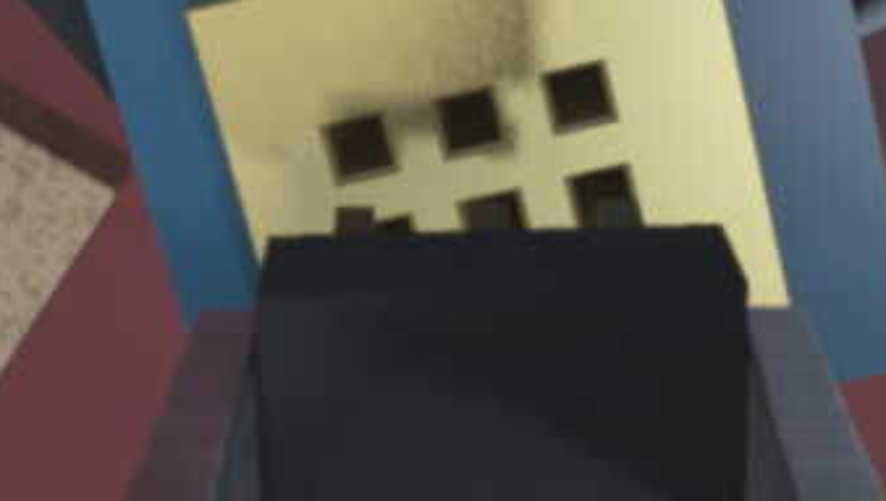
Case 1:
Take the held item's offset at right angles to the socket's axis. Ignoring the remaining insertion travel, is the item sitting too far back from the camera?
No.
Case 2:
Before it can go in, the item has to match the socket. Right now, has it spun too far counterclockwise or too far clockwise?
clockwise
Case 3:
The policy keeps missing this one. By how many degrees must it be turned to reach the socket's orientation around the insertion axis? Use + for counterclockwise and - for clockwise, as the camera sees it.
13°
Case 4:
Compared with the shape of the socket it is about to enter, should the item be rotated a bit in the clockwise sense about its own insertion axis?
No
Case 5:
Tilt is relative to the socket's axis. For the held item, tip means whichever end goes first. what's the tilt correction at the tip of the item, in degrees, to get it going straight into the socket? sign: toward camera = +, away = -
+3°
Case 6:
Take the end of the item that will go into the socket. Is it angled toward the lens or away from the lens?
Away from the lens
